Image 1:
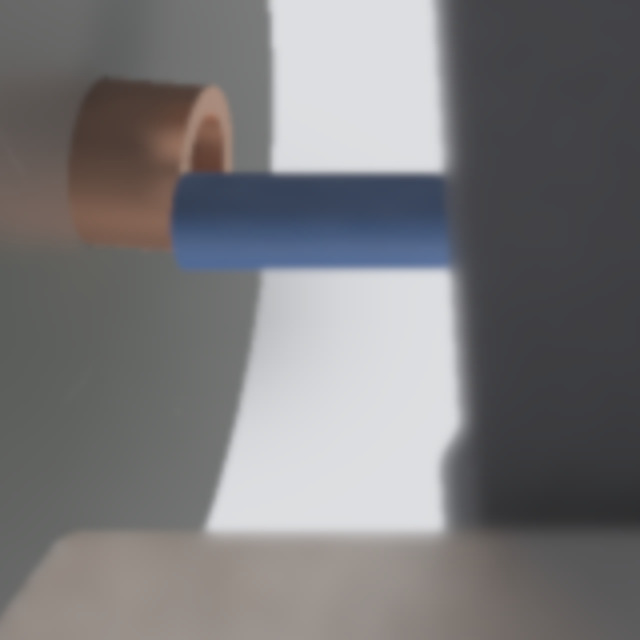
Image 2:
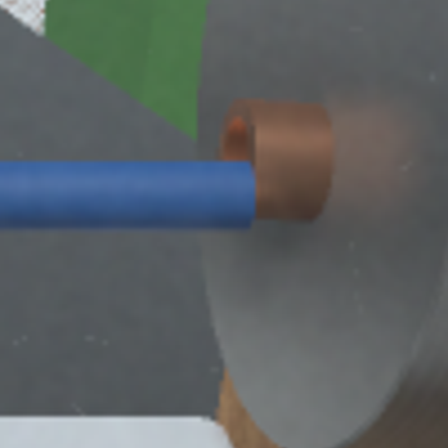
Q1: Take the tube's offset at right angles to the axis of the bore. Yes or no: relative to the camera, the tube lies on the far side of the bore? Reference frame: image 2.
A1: No
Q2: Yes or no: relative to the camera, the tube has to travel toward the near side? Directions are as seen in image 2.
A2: No
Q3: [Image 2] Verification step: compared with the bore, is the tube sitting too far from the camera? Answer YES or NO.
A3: NO
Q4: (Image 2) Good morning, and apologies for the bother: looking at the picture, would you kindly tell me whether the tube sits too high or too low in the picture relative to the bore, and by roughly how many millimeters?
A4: Too low, by 5.0 mm
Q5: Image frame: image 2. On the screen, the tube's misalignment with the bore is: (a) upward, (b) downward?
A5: (b) downward
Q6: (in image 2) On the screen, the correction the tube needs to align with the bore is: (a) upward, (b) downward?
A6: (a) upward
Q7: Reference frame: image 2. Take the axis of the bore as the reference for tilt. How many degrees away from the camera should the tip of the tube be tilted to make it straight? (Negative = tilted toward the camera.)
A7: 3°
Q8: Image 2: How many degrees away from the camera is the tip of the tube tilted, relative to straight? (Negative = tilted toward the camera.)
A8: -3°
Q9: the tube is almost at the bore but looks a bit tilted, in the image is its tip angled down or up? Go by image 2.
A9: its tip is angled up.
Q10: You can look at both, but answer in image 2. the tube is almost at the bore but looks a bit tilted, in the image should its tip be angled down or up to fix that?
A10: its tip should be angled down.
